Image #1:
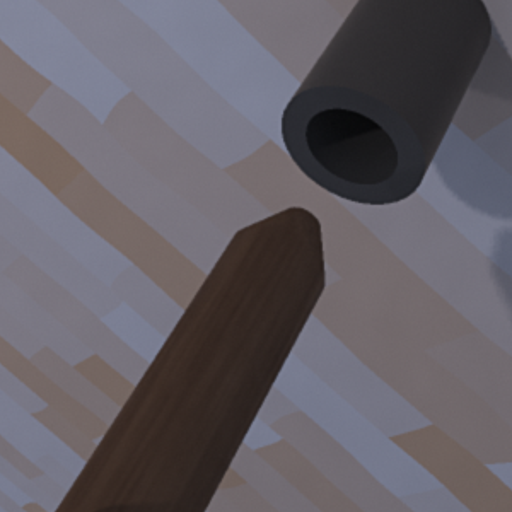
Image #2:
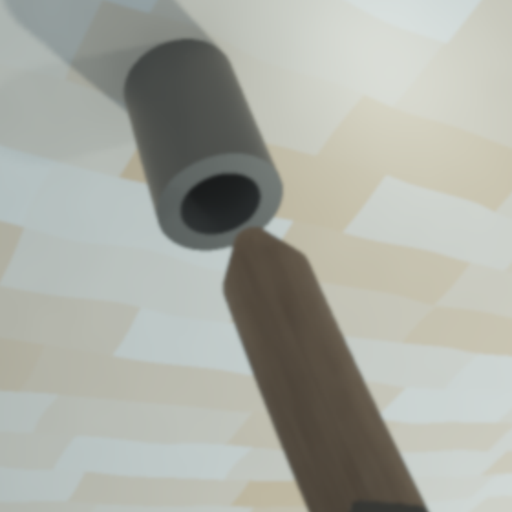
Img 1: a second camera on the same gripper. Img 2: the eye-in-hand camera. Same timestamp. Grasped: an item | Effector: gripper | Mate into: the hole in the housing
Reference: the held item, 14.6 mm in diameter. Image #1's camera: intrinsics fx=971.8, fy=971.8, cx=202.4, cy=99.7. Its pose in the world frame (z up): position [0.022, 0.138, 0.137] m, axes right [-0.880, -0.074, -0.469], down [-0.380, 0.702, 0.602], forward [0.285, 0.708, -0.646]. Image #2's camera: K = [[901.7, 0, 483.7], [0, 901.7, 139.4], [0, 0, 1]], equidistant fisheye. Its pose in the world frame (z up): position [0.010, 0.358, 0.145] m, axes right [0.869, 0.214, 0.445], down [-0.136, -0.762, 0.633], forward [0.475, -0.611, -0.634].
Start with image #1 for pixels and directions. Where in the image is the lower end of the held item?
[302, 221]
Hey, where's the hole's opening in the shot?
[350, 147]
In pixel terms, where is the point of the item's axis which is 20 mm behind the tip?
[242, 323]
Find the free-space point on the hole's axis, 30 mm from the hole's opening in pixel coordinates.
[266, 290]
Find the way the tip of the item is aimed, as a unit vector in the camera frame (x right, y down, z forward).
[0.47, -0.60, 0.65]
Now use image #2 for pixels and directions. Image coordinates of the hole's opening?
[220, 204]
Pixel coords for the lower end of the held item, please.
[250, 239]
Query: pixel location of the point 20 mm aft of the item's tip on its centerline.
[289, 333]
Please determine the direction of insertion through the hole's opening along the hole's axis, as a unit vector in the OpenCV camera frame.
[-0.45, -0.63, 0.63]
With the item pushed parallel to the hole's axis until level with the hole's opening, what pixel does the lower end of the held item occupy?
[229, 184]
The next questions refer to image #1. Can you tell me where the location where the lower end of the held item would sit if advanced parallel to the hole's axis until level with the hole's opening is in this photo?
[336, 163]
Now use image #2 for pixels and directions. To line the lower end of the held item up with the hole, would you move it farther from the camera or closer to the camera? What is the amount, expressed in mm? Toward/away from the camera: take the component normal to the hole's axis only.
4 mm farther
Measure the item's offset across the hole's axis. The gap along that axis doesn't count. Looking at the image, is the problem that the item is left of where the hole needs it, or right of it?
It's right of it.
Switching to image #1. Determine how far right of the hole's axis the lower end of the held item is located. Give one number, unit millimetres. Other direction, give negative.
-1
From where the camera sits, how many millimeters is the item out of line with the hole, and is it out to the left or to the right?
1 mm, to the left
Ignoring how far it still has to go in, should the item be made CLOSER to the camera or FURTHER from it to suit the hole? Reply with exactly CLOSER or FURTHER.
CLOSER
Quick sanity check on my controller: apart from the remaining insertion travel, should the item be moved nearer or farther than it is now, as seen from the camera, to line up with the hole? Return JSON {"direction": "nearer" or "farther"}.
{"direction": "nearer"}
